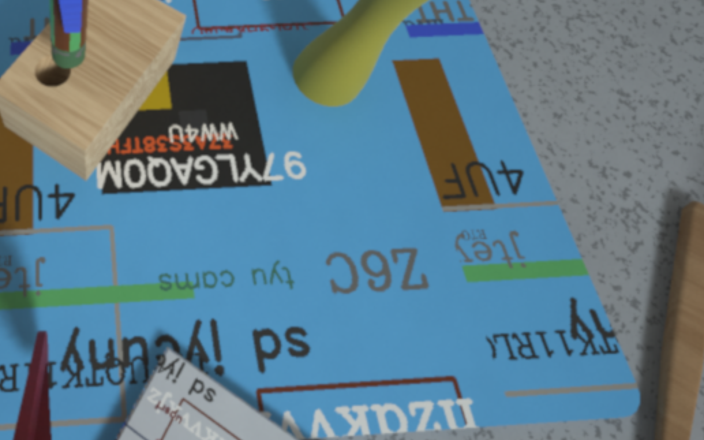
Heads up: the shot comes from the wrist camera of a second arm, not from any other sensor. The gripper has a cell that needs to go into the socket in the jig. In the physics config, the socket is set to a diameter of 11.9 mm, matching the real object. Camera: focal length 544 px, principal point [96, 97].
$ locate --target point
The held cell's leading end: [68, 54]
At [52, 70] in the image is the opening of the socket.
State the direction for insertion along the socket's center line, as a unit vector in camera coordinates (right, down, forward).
[-0.01, 0.44, 0.90]

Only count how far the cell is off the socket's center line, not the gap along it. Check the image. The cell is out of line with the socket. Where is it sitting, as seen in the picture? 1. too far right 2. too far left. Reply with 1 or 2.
1

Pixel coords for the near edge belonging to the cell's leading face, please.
[70, 68]

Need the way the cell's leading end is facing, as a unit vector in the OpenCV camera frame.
[-0.05, 0.46, 0.88]

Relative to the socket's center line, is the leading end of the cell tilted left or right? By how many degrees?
Left, 3 degrees

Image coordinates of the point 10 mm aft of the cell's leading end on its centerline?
[68, 36]

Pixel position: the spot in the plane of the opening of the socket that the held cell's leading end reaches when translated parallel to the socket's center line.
[69, 69]

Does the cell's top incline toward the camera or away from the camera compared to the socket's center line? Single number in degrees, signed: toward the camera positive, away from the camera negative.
-1

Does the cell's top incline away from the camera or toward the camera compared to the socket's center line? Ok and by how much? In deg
Away, 1 degree

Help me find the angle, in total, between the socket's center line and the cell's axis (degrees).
3 degrees
